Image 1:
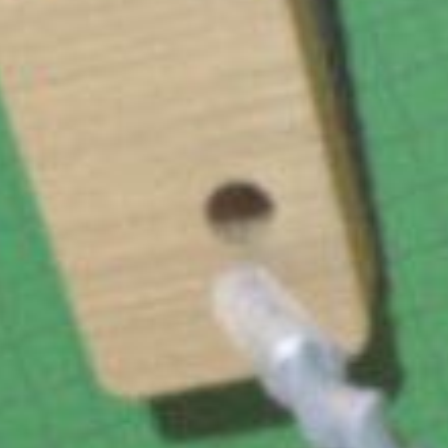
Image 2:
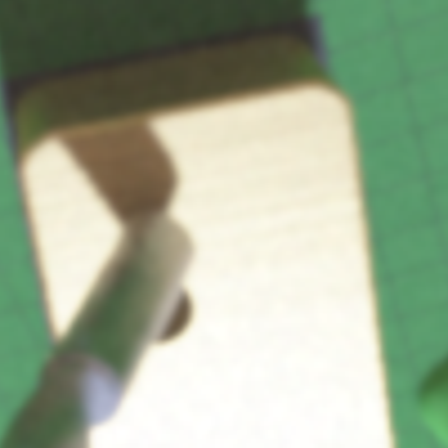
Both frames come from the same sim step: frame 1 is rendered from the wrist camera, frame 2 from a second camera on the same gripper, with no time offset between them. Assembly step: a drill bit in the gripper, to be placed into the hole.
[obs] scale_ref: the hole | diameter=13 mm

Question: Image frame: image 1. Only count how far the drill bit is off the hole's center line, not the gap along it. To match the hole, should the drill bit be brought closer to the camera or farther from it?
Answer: Closer

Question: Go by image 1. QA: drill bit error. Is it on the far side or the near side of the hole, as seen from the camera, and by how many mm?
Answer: Far side, 13.1 mm

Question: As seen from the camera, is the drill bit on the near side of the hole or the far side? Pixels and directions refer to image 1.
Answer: far

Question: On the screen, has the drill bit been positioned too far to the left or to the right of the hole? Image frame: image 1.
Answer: It has been positioned too far to the right.

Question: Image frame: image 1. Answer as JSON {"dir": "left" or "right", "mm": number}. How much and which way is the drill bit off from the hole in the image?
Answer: {"dir": "right", "mm": 5.0}

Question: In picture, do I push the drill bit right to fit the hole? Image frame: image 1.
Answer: No

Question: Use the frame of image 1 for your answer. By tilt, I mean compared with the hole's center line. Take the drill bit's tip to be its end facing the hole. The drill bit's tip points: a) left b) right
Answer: a

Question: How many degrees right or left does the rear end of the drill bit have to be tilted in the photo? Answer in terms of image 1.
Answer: 16° left.

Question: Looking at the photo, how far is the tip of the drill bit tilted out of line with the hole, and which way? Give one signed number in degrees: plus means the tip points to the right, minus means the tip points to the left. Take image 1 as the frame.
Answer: -16°

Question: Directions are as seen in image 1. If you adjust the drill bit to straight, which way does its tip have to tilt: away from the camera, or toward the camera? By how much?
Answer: Toward the camera, 15 degrees
